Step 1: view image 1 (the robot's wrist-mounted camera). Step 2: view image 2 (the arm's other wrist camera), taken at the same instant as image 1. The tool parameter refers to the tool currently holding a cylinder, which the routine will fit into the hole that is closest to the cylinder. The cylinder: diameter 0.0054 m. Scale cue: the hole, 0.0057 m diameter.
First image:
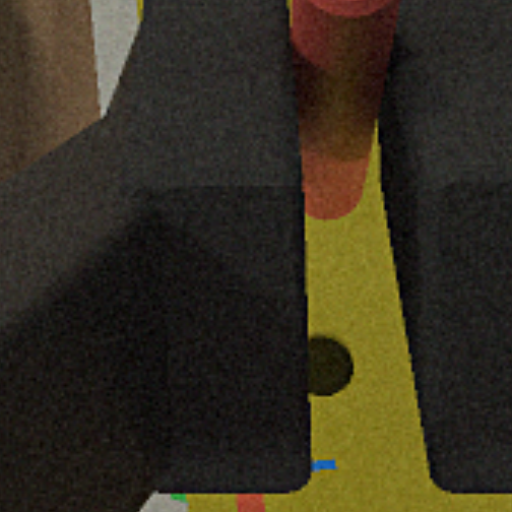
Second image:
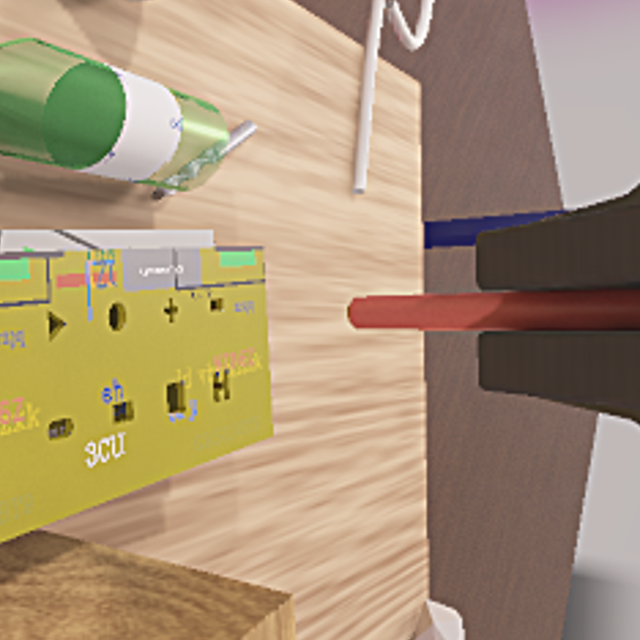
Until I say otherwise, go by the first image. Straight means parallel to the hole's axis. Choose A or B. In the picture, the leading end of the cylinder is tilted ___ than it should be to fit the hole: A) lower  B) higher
B

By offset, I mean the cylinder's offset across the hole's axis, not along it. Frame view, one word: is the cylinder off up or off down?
up

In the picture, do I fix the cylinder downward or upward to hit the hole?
Fix it downward in the picture.

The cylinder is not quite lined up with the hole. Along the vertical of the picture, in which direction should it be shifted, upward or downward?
Downward
